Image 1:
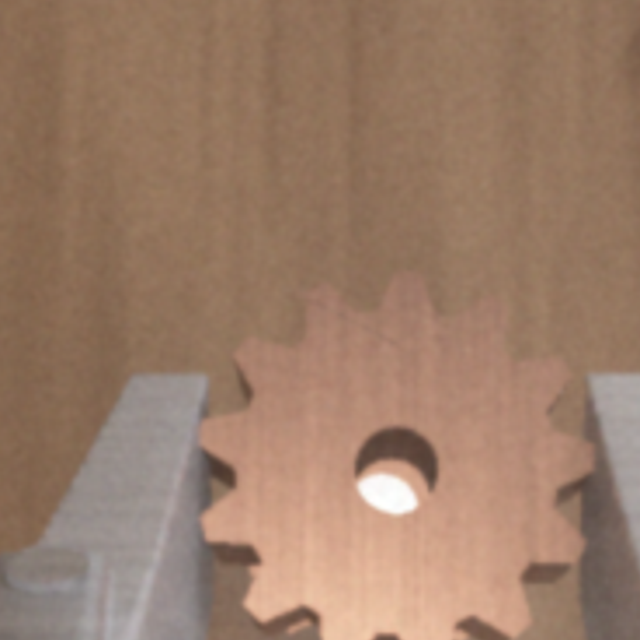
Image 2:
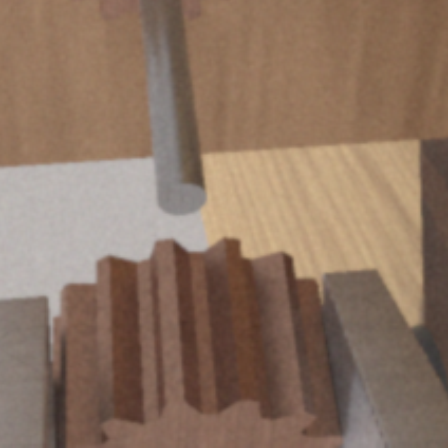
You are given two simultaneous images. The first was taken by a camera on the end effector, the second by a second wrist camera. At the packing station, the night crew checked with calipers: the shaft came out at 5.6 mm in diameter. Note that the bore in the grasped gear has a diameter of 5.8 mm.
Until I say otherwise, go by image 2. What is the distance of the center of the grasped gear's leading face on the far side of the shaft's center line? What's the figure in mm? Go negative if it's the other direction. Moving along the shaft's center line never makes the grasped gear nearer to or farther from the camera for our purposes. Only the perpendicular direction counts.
0.3
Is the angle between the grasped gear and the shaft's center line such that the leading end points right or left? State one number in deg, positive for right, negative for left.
1
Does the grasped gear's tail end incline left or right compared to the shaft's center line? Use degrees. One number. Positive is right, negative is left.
-1
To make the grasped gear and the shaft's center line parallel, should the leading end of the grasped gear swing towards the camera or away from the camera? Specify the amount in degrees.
Away, 4 degrees
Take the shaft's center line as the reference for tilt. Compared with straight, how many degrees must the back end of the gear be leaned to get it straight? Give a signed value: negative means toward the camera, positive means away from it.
-4°
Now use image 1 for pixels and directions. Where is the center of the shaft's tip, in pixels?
[381, 510]
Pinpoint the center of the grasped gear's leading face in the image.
[390, 498]
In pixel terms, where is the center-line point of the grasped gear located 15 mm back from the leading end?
[396, 470]
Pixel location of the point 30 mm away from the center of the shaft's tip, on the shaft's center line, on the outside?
[382, 490]
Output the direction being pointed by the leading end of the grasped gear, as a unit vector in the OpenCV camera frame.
[-0.03, 0.22, 0.97]
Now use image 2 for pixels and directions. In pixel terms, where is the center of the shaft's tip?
[182, 199]
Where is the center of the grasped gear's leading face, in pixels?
[187, 309]
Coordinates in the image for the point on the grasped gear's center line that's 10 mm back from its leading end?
[194, 405]
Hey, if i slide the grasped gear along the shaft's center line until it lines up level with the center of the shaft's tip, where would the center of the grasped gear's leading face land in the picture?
[176, 201]
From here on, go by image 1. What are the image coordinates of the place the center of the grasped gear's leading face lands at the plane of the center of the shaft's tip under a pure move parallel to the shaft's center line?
[390, 506]
